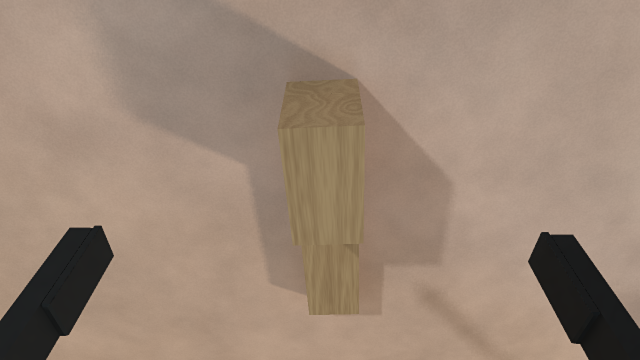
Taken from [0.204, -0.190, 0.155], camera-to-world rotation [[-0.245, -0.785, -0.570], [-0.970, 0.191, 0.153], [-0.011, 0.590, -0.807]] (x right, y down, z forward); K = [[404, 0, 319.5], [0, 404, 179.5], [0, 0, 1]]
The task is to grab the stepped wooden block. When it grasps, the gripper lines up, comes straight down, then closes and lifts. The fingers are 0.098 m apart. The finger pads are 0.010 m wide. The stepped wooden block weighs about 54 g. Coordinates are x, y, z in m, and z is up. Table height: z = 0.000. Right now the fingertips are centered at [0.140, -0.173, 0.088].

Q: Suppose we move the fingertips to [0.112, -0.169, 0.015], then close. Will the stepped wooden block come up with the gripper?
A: Yes.

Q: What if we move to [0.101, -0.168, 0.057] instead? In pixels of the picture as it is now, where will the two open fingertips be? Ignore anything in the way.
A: [195, 256] and [475, 260]

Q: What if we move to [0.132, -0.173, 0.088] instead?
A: [125, 261] and [531, 267]

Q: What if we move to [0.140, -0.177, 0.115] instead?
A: [59, 344] and [616, 353]
